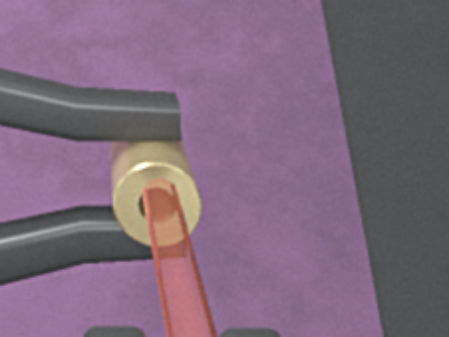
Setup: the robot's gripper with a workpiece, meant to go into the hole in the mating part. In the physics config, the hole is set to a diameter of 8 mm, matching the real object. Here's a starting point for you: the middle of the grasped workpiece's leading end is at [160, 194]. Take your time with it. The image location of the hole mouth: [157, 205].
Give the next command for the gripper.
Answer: Shift the workpiece 1.0 mm to the left and 5.8 mm away from the viewer. Then slide it straight in.

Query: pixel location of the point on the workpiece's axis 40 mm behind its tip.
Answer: [183, 300]

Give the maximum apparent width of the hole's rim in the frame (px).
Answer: 38 px

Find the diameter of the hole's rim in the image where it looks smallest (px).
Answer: 36 px

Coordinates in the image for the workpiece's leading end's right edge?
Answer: [178, 192]

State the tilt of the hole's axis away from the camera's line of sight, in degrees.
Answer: 23°

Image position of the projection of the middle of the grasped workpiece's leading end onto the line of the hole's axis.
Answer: [160, 222]

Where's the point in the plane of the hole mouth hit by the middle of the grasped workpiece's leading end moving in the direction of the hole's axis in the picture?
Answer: [157, 179]
